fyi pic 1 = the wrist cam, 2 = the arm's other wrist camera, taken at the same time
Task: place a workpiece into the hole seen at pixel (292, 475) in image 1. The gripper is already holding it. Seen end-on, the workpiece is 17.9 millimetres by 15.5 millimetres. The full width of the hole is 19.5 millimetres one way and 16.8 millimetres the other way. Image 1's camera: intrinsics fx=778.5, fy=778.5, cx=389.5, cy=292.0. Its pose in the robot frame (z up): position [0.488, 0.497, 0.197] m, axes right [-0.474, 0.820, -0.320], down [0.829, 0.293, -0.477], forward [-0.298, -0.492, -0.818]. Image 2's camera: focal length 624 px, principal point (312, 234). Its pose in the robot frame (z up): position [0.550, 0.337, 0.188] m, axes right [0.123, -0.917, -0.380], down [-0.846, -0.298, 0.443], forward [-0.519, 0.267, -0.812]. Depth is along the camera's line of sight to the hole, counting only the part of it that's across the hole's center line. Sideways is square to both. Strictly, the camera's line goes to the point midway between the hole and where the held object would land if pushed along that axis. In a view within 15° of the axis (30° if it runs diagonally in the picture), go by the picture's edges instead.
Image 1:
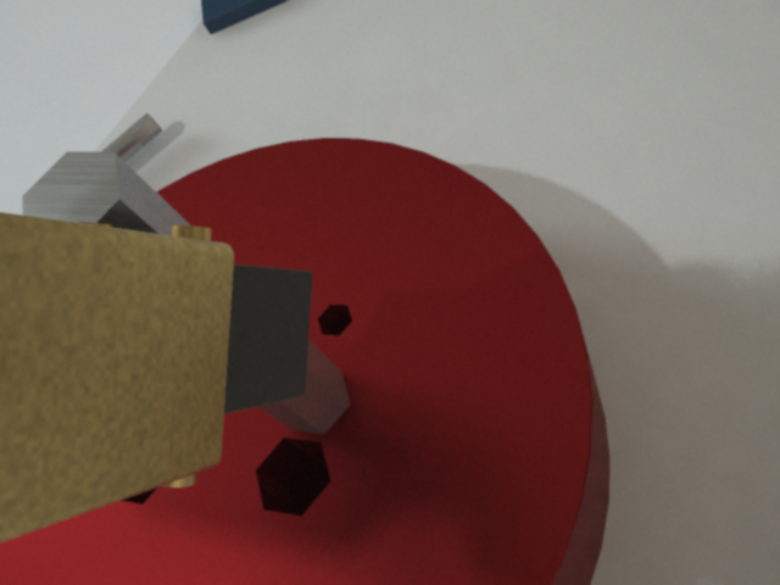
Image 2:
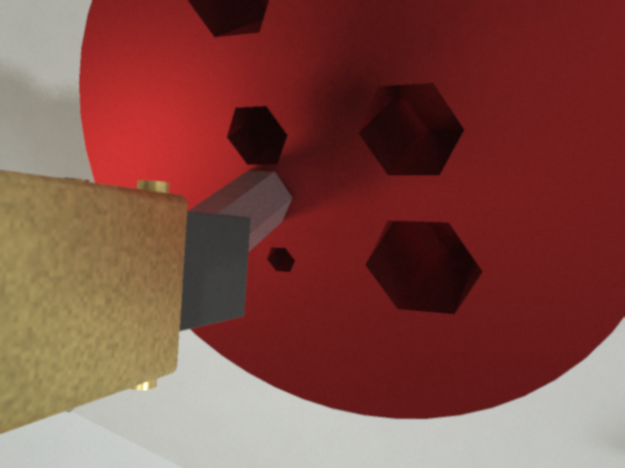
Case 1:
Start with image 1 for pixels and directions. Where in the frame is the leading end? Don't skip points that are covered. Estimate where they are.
(315, 399)
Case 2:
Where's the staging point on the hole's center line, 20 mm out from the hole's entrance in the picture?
(251, 447)
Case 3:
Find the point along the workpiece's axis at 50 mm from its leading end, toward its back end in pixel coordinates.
(205, 308)
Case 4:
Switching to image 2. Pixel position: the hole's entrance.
(256, 136)
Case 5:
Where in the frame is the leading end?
(264, 196)
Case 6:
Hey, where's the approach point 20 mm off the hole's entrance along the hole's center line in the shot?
(220, 161)
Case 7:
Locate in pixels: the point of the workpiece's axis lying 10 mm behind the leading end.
(248, 209)
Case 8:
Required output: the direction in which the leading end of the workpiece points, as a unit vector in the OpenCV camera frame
[0.39, -0.41, 0.82]
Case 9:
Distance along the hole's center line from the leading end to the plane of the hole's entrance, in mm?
0 mm
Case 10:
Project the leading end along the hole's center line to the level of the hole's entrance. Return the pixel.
(265, 195)
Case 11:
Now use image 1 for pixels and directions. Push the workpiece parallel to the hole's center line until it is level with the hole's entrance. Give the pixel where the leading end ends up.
(316, 400)
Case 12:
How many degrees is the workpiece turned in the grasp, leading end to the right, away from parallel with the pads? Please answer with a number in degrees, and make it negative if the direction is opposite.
-1
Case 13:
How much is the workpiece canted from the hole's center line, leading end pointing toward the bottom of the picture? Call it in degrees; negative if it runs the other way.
-2
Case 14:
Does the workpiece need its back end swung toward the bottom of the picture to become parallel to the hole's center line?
No
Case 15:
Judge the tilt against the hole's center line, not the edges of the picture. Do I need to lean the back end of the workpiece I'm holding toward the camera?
No.
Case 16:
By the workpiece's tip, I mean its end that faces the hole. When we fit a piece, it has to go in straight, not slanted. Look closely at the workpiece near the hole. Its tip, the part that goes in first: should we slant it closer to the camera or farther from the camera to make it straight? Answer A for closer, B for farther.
A
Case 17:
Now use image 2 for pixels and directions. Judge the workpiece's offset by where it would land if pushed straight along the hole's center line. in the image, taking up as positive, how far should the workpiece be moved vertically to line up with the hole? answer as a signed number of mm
+15 mm
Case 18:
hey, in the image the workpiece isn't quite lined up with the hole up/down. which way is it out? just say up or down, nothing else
down
